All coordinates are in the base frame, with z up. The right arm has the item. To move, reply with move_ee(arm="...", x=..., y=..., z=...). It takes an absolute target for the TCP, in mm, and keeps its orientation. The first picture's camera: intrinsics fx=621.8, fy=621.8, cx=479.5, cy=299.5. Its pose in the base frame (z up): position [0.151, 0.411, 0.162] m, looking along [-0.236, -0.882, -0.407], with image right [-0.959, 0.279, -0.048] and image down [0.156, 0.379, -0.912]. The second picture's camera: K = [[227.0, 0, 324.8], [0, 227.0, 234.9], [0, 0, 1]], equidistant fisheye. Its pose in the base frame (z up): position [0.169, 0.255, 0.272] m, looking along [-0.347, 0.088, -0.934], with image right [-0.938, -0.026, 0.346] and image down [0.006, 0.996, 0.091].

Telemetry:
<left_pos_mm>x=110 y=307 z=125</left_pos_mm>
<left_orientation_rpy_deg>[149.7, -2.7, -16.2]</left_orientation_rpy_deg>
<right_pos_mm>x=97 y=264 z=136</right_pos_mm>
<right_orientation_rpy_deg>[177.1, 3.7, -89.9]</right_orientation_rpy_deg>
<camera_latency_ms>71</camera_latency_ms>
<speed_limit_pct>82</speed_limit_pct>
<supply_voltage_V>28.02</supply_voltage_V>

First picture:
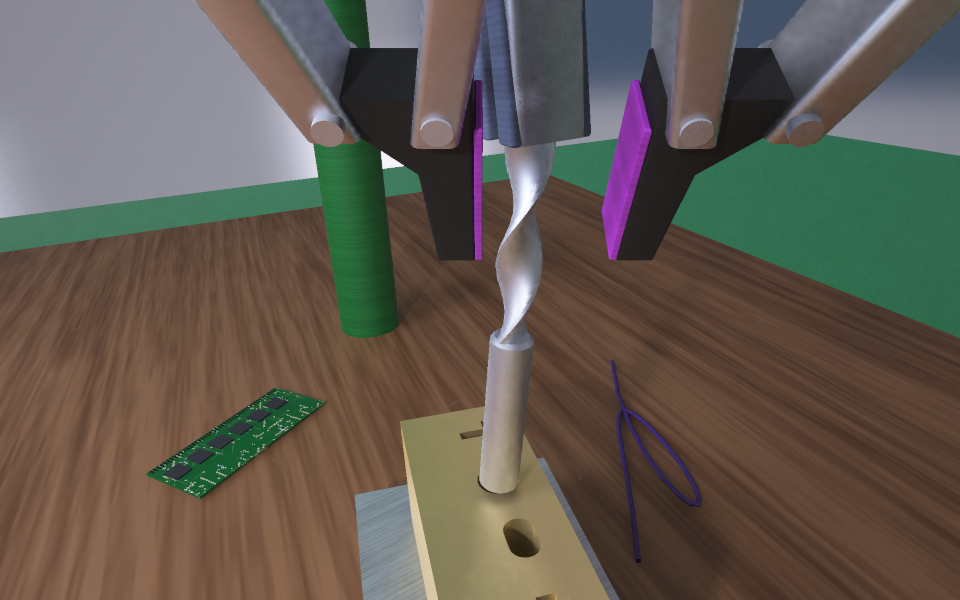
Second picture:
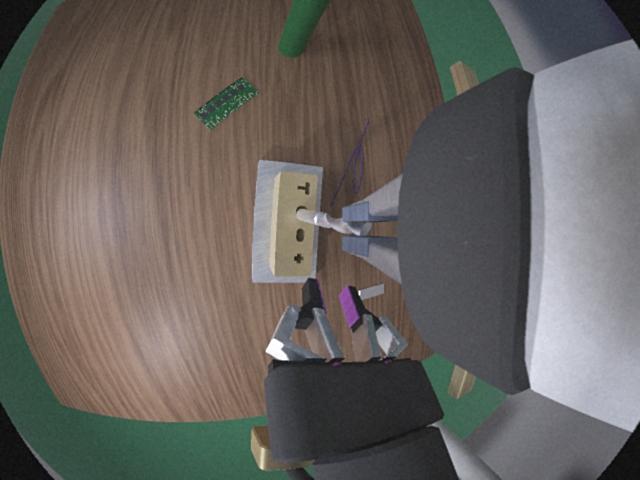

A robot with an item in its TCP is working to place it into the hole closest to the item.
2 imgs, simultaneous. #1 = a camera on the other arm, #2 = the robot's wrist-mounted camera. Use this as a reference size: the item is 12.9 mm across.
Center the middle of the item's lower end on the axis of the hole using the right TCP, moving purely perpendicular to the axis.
move_ee(arm="right", x=96, y=261, z=136)

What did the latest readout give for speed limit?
82%
